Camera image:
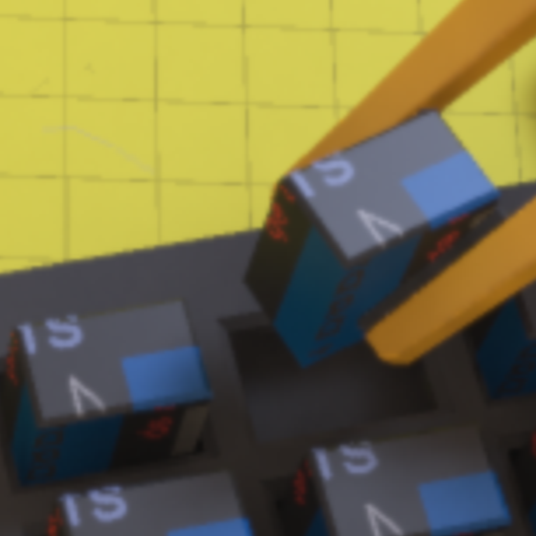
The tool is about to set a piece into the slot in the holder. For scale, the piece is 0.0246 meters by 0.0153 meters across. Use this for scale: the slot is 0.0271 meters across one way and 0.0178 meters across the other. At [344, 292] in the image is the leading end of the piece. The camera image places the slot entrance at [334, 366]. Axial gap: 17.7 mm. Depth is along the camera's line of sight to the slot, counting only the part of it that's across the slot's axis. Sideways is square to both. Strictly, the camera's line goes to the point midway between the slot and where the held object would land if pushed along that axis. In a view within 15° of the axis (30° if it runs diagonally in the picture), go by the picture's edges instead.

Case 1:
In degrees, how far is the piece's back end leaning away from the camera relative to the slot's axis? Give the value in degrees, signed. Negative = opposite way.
5

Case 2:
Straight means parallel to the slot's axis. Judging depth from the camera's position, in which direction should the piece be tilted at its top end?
Toward the camera's position
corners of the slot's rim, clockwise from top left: [228, 327], [407, 295], [441, 405], [260, 438]
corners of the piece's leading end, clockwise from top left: [250, 286], [385, 223], [439, 297], [303, 363]
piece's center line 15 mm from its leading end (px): [369, 236]
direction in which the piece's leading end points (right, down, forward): [-0.08, 0.46, 0.88]

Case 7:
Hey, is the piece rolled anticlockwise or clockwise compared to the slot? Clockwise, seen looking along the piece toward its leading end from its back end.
anticlockwise

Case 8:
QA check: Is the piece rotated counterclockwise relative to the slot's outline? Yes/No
Yes

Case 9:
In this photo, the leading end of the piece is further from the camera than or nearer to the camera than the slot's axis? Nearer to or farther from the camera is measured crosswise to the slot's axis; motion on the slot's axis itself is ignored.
further

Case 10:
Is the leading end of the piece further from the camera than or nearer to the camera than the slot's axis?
further
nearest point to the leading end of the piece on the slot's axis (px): [358, 314]

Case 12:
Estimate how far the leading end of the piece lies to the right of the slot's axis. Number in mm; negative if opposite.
-3

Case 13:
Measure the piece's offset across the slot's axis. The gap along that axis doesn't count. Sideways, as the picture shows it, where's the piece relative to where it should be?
Too far left
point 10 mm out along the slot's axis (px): [347, 337]
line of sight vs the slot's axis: 26°
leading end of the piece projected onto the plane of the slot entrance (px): [321, 344]
